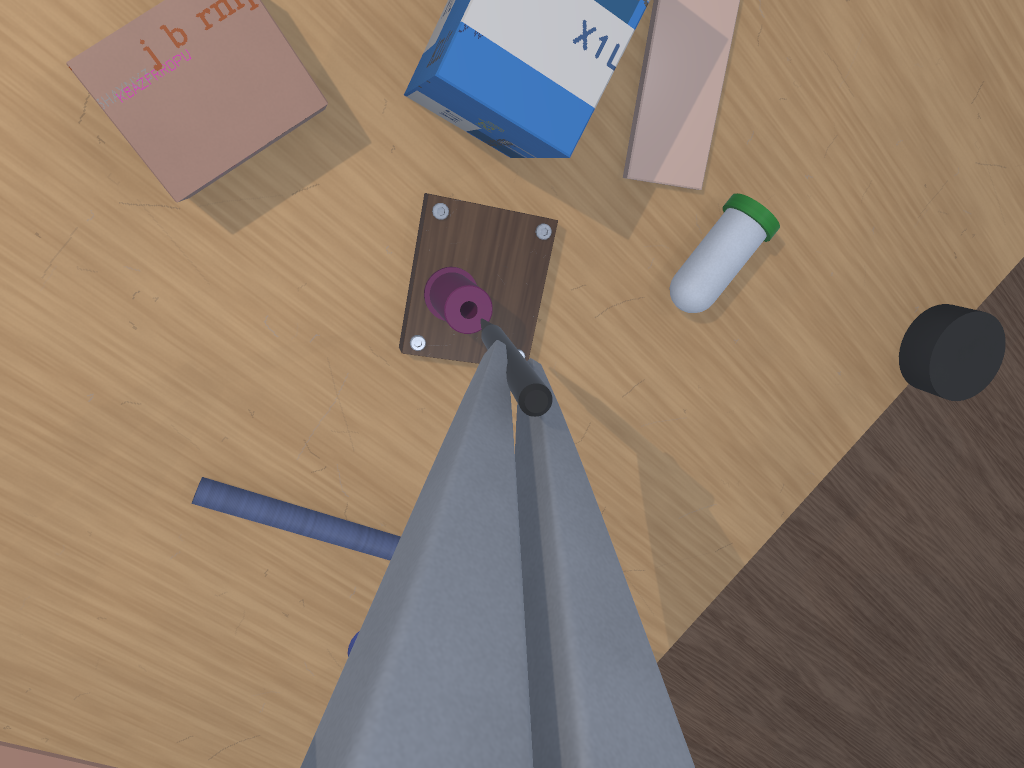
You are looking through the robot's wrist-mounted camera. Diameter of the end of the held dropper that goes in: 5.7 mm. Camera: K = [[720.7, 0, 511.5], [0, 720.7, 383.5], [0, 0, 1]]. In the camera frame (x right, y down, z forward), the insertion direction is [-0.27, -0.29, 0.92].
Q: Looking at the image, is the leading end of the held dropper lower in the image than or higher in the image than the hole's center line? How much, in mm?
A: Higher, 0.9 mm

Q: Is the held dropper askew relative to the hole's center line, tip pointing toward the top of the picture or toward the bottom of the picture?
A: Down

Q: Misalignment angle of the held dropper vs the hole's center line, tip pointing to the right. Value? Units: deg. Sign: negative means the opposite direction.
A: 8
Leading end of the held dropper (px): [481, 320]
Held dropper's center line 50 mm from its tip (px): [499, 346]
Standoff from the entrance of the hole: 21.7 mm
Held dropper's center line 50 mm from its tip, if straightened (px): [525, 358]
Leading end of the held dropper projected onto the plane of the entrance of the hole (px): [467, 307]
